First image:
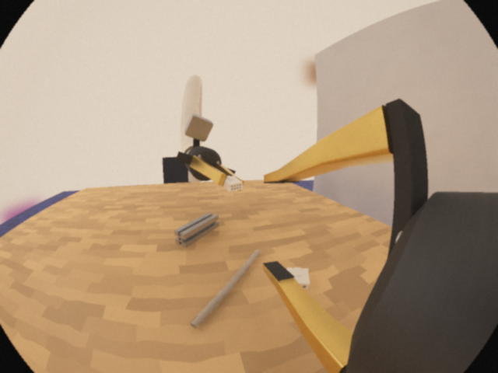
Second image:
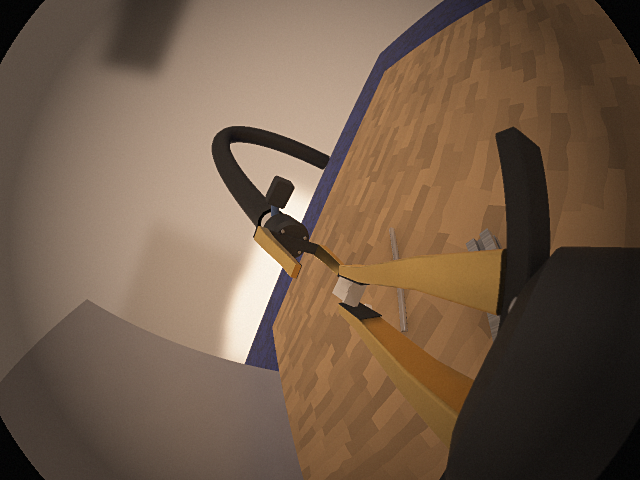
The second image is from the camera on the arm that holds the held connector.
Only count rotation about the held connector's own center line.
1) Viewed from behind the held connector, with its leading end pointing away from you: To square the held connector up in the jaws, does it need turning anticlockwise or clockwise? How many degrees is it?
26.3° anticlockwise
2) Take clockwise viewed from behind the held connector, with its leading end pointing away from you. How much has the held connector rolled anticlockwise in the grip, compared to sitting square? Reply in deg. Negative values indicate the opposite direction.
-26.3
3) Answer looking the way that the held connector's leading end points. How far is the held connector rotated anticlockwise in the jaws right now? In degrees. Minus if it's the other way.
-26.3
